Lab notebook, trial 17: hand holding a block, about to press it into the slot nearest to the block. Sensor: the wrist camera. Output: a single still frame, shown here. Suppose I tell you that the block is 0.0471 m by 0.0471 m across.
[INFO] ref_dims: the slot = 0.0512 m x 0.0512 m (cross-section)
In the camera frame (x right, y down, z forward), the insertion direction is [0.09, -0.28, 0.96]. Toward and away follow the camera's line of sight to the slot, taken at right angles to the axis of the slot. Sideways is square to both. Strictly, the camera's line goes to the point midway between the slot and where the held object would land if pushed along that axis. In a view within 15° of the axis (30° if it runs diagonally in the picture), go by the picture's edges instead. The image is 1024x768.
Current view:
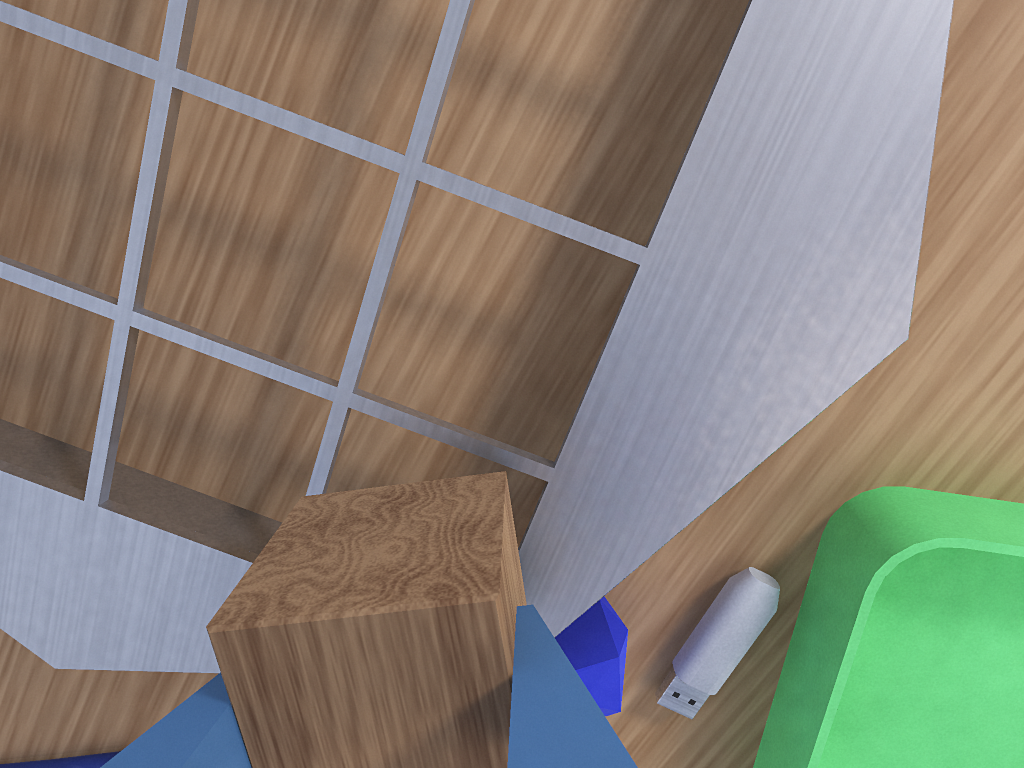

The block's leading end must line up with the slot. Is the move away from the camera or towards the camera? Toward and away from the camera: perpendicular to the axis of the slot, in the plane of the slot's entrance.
towards

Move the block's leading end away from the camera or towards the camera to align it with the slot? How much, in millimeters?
towards, 3.0 mm

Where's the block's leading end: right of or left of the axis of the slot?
right

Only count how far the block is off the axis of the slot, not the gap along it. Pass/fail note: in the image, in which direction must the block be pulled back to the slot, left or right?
Left

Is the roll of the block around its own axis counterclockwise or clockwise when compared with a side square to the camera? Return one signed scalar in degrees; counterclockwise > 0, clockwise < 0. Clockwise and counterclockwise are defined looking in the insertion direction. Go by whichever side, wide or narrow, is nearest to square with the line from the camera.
23

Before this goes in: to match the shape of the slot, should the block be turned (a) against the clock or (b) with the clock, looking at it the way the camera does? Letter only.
b

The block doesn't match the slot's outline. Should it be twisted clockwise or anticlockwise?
clockwise

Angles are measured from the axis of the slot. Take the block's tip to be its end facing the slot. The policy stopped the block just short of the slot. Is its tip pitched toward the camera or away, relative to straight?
Its tip is pitched away from the camera.

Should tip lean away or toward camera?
toward
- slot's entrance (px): (416, 532)
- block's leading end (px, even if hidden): (422, 572)
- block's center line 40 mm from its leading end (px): (388, 700)
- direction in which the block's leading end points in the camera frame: [0.01, -0.28, 0.96]
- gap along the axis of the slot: 10.2 mm
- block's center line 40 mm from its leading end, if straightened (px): (371, 700)
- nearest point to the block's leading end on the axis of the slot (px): (406, 554)
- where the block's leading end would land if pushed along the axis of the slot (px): (431, 549)
